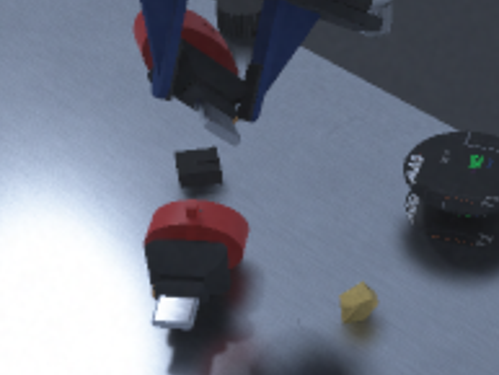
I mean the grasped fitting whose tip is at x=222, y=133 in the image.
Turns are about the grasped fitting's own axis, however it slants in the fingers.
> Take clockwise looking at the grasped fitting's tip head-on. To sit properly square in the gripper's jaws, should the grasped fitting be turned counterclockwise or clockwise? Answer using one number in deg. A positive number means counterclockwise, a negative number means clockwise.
+17

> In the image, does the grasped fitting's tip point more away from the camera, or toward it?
Toward

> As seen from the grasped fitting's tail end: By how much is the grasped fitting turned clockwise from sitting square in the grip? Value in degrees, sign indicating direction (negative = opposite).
-17

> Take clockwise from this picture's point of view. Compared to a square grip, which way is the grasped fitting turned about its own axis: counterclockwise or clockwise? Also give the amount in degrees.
17° clockwise

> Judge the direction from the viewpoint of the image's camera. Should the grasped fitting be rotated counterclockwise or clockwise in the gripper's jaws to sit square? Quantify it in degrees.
17° counterclockwise
